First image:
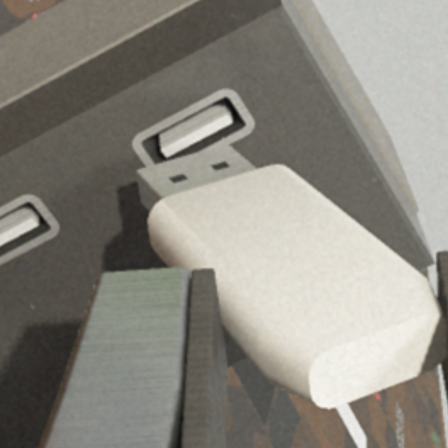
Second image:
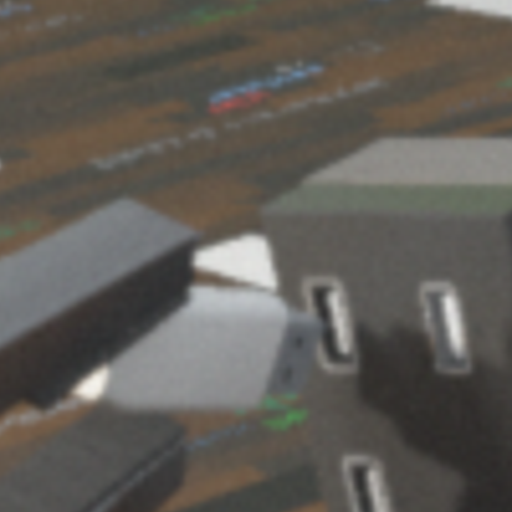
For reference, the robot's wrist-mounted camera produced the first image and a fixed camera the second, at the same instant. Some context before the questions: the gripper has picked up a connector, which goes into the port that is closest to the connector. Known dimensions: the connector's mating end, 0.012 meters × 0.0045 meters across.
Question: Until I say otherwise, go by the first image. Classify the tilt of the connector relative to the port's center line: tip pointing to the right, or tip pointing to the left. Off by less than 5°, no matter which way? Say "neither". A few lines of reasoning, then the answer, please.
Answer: Tip at x=184, y=172
30 mm back along its center line: x=290, y=273
If it were straight, that would be at x=203, y=326
The difference has a component of 93.2 px to the right
At about 9.84 px/mm, that's 93.2 / 9.84 = 9.5 mm
Its tail end leans asin(9.5 / 30) = 18° that way, so its tip points to the left
Final answer: left

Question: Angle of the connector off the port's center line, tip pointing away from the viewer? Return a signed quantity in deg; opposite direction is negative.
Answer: 8

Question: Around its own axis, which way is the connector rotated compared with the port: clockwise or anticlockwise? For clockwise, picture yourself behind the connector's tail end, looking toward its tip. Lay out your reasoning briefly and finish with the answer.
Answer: Across its tip, its midline runs from x=138, y=186 to x=230, y=159
Matched to the port, that would run from x=144, y=203 to x=223, y=142
So it's rolled about 23° clockwise
Final answer: clockwise

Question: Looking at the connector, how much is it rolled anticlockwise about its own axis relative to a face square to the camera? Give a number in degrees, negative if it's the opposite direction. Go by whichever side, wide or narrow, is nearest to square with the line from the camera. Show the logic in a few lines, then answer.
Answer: Across its tip, its midline runs from x=138, y=186 to x=230, y=159
Square to the camera, that would run from x=150, y=209 to x=219, y=137
So it's rolled about 33° clockwise
Final answer: -33
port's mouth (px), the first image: x=193, y=133
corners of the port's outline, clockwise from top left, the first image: x=139, y=141, x=227, y=94, x=247, y=125, x=160, y=172
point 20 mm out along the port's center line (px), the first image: x=205, y=221
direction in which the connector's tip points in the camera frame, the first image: [-0.43, -0.32, 0.84]
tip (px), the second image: x=303, y=353
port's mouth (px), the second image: x=331, y=325
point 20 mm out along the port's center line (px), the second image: x=257, y=368
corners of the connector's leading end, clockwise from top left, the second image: x=304, y=310, x=327, y=323, x=302, y=396, x=280, y=383
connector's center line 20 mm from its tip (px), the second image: x=223, y=350
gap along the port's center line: 8.1 mm
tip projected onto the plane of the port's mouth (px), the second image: x=333, y=336
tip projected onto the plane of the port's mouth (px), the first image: x=180, y=139

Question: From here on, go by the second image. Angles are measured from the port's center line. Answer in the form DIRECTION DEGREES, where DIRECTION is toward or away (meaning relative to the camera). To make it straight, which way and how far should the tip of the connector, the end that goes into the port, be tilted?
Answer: toward 9

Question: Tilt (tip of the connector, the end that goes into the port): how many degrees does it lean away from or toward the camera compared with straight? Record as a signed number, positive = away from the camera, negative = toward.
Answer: 9°
